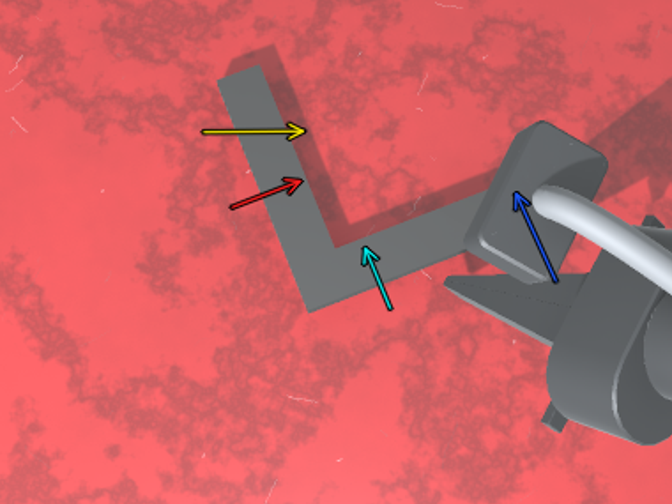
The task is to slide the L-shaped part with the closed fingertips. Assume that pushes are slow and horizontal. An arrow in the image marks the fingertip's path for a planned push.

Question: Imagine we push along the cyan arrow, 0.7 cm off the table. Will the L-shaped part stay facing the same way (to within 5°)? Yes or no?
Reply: Yes

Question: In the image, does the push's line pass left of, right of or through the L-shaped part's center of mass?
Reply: Through it

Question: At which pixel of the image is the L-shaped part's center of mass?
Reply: (347, 208)

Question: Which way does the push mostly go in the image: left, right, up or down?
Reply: up

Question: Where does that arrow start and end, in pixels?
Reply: From (390, 308) to (365, 248)
